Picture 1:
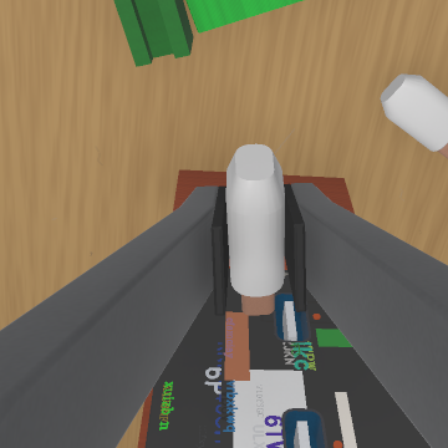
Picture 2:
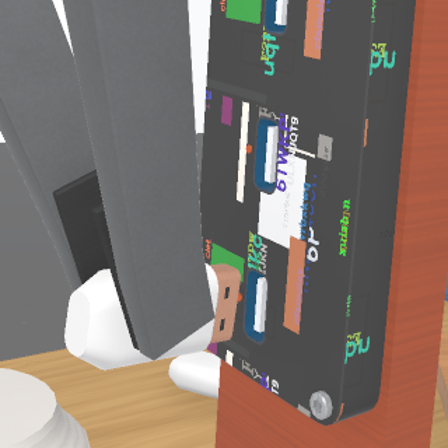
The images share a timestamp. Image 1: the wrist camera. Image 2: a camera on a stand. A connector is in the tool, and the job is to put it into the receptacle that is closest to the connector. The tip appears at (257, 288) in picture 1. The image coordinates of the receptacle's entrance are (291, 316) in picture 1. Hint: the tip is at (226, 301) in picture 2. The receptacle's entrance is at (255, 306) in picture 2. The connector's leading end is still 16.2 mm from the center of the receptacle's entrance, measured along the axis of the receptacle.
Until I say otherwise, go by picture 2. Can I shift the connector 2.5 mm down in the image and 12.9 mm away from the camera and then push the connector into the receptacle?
Not yet. Swing the connector's rear end 3° down in the image and 8° away from the camera, pivoting on its tip. Then make that move, and push it straight in.
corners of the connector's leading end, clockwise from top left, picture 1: (241, 264), (271, 263), (274, 315), (242, 316)
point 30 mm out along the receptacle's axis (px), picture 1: (304, 224)
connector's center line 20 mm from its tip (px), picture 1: (255, 226)
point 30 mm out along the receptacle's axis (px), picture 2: (146, 331)
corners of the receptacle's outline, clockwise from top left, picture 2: (248, 267), (268, 277), (263, 345), (244, 333)
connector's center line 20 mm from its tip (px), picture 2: (152, 312)
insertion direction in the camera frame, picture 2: [0.74, -0.04, 0.67]
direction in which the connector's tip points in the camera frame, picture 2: [0.65, 0.05, 0.75]
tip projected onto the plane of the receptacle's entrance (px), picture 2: (284, 289)
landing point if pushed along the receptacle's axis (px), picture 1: (252, 337)

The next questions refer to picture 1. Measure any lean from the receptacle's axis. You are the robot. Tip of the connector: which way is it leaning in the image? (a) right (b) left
a

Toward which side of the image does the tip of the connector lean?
Right
